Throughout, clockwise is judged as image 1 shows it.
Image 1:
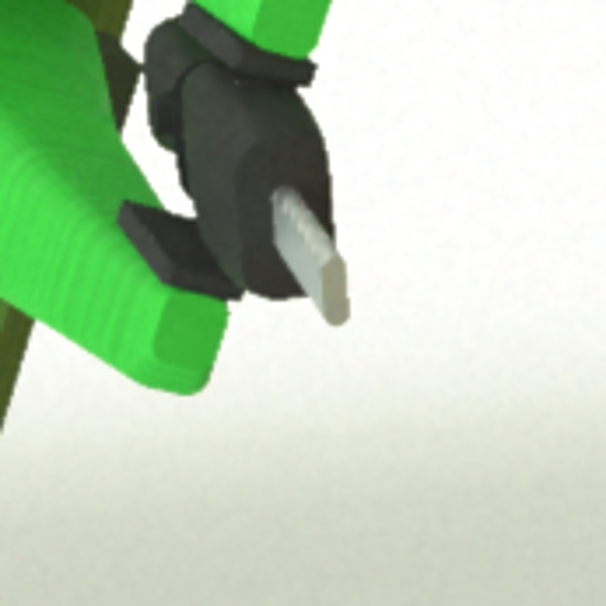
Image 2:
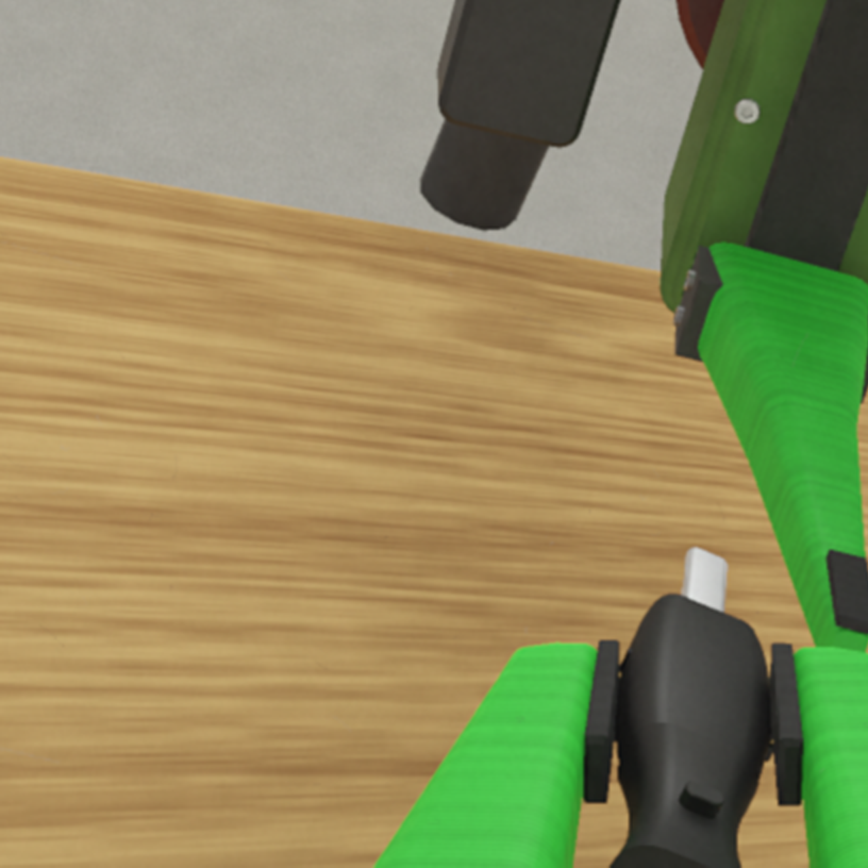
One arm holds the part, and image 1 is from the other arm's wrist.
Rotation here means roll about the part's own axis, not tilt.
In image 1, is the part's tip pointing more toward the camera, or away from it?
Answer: Toward
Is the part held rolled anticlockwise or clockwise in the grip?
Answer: Anticlockwise
